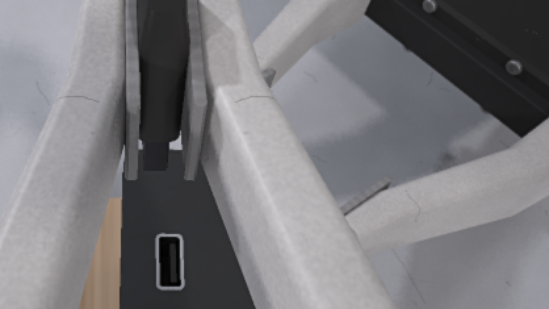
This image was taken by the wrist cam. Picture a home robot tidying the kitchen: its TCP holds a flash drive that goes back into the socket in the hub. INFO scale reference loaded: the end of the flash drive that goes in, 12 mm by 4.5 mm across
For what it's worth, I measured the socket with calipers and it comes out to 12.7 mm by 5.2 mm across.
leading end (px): [153, 144]
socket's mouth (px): [169, 261]
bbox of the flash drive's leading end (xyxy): [141, 118, 167, 171]
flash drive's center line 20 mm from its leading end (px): [158, 79]
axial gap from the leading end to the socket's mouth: 55.1 mm
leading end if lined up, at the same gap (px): [181, 143]
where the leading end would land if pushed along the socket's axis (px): [148, 261]
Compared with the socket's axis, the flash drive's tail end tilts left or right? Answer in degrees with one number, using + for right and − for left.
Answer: 1
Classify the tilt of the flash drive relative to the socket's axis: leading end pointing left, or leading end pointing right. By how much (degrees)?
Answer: 1° left
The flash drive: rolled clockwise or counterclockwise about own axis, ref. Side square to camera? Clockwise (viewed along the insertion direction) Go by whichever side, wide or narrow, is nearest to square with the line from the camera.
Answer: counterclockwise
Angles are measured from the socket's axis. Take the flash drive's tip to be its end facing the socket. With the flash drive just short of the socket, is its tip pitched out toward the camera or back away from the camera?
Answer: Out toward the camera
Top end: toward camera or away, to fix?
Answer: toward
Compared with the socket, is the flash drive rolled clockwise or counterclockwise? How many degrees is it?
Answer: 2° counterclockwise
